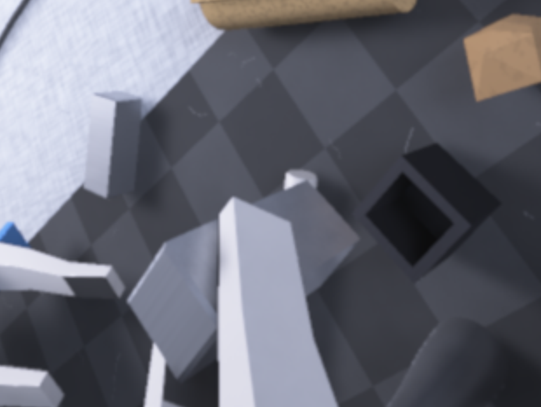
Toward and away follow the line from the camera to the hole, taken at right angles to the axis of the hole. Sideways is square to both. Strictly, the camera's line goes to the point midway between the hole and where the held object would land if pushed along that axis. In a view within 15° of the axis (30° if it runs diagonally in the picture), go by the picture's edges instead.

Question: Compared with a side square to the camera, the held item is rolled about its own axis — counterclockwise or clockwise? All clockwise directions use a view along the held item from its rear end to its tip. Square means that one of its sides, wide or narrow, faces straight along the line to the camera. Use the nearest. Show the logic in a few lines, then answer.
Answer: Across its tip, its midline runs from [293, 205] to [338, 258]
Square to the camera, that would run from [298, 200] to [332, 263]
So it's rolled about 16° counterclockwise
Answer: counterclockwise
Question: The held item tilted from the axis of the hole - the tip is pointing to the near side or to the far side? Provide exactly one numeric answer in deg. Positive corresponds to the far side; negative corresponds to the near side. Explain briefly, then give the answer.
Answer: If it were straight, the held item would be seen about 36° from end-on
It's seen about 38° from end-on
Its rear end leans 38 - 36 = 2° to the far side, so its tip points to the near side
Answer: -2
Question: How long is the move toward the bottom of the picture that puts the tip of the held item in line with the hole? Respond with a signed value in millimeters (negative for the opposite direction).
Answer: +7.7
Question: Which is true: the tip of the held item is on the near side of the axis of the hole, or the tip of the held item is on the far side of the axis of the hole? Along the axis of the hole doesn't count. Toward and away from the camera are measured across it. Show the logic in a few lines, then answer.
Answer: Tip at [315, 231], hole at [407, 219]
Gap along the axis ≈ 55.9 mm
Pushed straight in, it lands at [412, 185]
Its miss has a component of 21.1 px to the near side
Scale that way ≈ 2.95 px/mm
Offset = 21.1 / 2.95 = 7.2 mm
Answer: near side
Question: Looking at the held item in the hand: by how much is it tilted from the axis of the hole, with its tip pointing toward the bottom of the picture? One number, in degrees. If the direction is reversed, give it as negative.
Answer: -2
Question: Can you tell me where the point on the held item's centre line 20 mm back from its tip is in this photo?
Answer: [264, 260]
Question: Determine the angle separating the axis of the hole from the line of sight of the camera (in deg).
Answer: 28 deg
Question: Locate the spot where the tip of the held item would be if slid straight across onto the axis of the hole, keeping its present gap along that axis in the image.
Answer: [309, 274]
